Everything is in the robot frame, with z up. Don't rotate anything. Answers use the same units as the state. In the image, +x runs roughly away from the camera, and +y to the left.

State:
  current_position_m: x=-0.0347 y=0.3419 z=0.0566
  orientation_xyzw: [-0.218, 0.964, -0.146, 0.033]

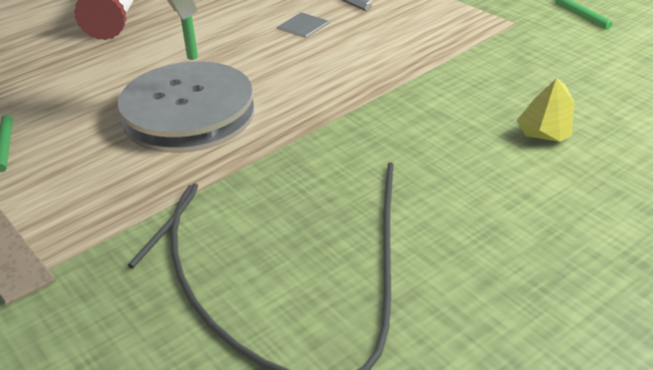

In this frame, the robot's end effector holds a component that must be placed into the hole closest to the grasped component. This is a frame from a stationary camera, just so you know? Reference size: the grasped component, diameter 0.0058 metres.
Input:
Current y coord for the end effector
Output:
0.3419

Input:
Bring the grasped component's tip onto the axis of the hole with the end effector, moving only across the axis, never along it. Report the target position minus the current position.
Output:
x=0.0000 y=0.0001 z=0.0000

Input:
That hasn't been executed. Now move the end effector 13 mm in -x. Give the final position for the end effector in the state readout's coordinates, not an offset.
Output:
x=-0.0477 y=0.3419 z=0.0566
